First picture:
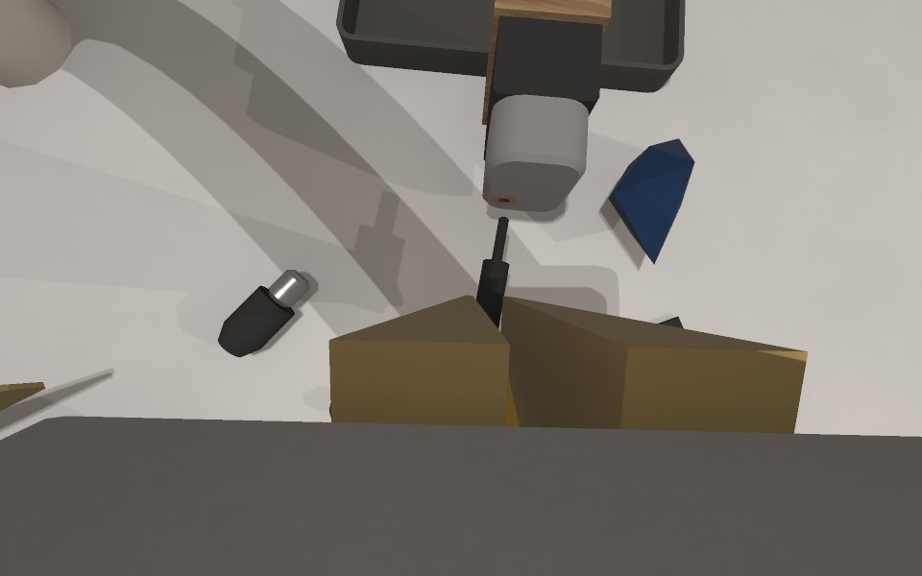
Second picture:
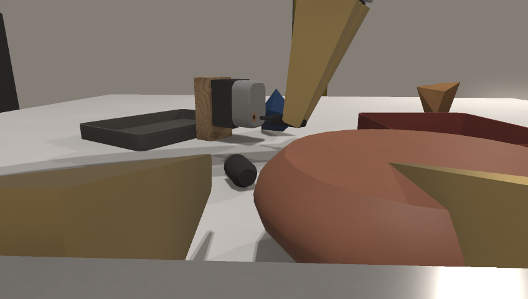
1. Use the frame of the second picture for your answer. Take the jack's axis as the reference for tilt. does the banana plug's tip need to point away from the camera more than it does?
no
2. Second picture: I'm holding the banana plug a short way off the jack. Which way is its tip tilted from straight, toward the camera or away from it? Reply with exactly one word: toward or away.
away
